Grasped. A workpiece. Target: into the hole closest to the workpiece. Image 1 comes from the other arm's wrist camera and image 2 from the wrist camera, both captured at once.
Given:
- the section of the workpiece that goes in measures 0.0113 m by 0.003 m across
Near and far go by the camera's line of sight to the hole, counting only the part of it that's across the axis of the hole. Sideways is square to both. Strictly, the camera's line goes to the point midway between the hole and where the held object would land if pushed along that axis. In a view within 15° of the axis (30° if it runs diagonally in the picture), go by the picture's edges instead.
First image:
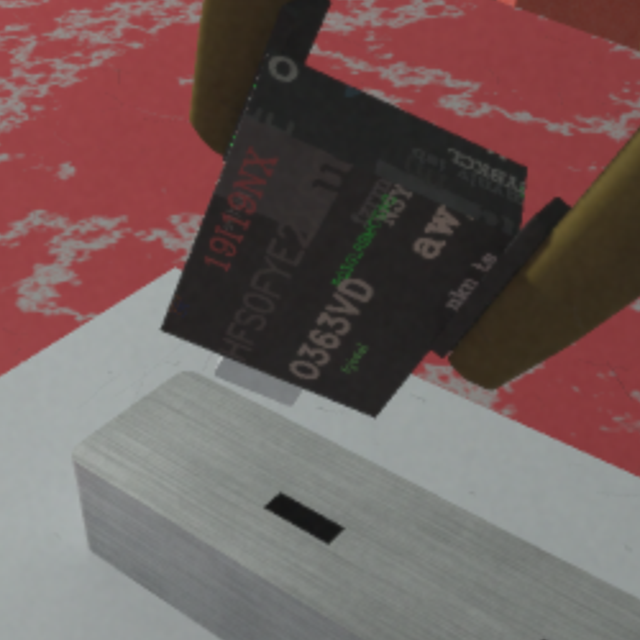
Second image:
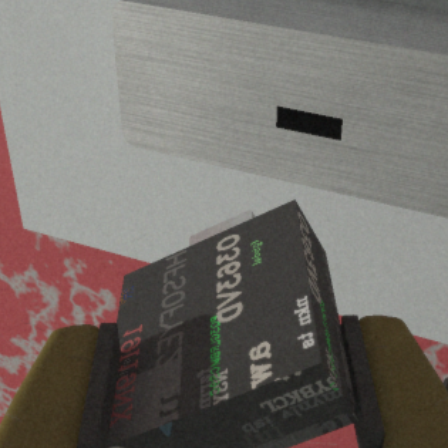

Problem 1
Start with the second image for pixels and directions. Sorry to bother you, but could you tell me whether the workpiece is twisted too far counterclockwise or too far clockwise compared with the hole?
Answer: Counterclockwise
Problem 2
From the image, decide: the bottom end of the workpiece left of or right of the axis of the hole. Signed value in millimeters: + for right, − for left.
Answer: -1
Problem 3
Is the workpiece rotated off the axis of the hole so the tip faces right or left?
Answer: left
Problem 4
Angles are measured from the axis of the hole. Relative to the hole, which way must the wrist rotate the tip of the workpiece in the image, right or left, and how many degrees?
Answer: Right, 21 degrees
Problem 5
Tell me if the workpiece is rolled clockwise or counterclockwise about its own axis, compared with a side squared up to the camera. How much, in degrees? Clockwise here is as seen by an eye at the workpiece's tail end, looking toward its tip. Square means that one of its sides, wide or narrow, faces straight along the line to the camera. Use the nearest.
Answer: counterclockwise, 28 deg
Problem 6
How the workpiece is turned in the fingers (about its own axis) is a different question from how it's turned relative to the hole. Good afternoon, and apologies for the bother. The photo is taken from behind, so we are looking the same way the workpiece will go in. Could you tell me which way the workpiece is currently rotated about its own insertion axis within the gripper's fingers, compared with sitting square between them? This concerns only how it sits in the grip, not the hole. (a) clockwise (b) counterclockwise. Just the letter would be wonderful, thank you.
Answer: b
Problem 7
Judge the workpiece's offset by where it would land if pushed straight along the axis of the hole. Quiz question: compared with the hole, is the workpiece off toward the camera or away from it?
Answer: Away from it
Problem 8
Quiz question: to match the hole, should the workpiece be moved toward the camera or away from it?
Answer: Toward it
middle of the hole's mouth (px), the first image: [303, 517]
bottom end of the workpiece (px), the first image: [255, 383]
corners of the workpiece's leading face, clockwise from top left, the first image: [220, 360], [293, 390], [289, 406], [215, 376]
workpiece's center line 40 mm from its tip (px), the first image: [386, 154]
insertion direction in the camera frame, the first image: [0.02, 0.70, 0.72]
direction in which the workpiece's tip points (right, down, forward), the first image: [-0.30, 0.45, 0.84]
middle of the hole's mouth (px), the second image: [308, 123]
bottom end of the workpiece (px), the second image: [224, 228]
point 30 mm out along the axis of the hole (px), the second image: [247, 205]
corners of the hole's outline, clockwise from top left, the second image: [276, 105], [343, 118], [340, 140], [276, 127]
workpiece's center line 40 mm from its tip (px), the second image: [227, 426]
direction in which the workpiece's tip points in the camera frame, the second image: [-0.07, -0.56, 0.83]
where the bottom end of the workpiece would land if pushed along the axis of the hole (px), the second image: [284, 150]
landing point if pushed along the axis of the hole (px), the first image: [254, 528]
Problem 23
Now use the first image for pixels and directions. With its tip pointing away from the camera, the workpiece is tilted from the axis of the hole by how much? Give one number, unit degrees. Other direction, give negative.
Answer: 15
